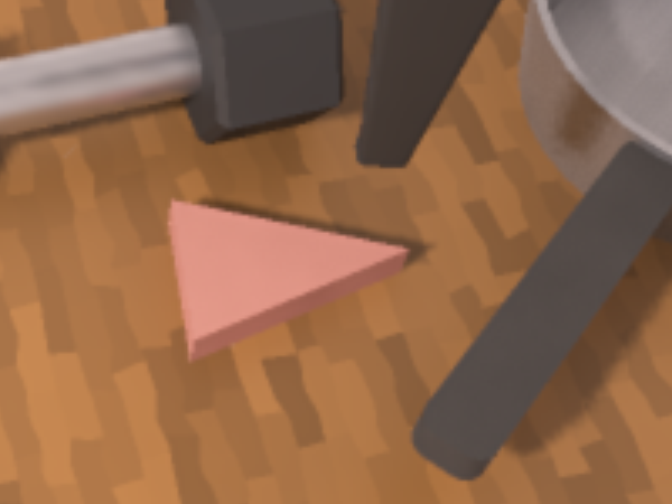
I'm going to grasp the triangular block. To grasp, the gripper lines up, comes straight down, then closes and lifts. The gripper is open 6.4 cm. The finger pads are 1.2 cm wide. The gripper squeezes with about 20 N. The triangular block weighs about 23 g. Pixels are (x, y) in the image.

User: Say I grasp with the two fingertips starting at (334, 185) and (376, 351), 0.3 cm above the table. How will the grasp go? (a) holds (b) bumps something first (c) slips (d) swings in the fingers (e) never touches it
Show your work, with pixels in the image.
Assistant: Way in: clear.
The fingers overlap it by 1.1 cm from their tips.
Width at the pads: 1.3 cm
Once gripped, the pads press on it about 20° from head-on.
Weight: about 23 g
Center of mass: (256, 273), 3.3 cm horizontally from the middle of where it's gripped
The pads can hold that.
Answer: a
